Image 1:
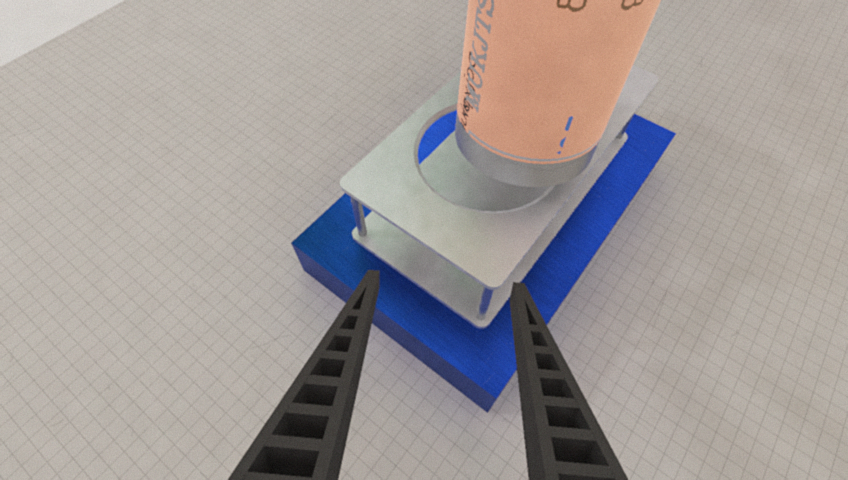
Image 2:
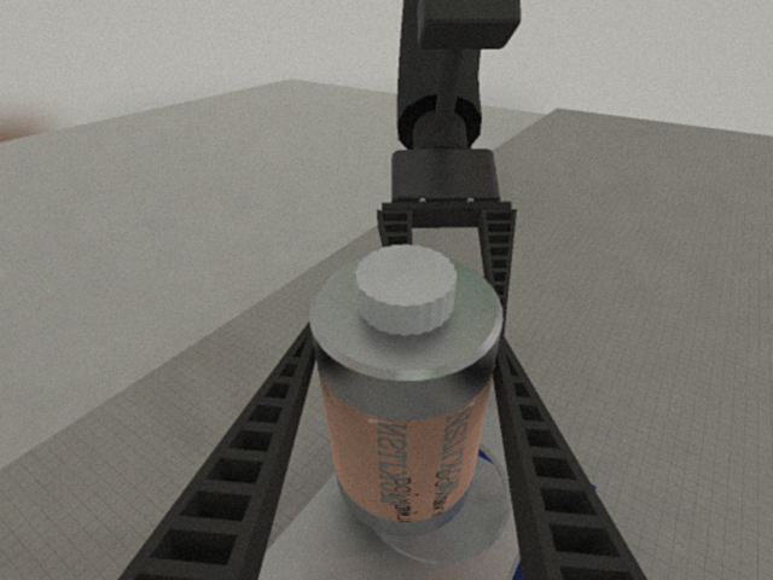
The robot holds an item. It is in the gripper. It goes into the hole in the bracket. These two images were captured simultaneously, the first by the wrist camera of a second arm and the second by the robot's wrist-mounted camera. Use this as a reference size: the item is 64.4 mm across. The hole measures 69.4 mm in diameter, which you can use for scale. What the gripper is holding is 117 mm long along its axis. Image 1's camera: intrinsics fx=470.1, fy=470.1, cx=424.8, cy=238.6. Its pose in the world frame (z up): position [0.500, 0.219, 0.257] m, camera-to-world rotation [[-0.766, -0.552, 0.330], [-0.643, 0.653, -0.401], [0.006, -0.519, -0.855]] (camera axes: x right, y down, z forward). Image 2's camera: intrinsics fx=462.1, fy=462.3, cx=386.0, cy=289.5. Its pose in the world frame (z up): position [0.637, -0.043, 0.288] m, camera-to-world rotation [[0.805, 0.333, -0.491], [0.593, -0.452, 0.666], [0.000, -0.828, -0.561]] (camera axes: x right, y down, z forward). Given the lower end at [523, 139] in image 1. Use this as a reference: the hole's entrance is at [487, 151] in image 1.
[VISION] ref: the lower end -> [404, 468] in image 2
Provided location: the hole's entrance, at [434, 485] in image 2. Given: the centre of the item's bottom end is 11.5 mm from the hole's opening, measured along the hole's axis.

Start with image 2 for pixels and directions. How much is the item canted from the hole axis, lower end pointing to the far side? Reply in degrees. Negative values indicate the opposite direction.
+5

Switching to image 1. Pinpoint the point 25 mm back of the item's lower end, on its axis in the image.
[534, 94]

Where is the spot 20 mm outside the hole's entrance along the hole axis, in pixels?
[493, 122]

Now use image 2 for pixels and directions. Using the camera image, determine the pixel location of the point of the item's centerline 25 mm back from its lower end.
[404, 438]

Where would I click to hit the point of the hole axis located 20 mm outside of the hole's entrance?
[437, 460]

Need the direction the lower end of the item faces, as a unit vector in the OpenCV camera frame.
[0.02, 0.77, 0.63]

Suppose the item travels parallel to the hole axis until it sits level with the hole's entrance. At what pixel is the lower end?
[403, 482]

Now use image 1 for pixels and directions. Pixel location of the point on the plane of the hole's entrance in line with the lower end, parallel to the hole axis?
[518, 155]

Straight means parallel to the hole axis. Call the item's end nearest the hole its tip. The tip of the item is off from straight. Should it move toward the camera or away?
away

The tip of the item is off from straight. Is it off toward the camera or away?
toward
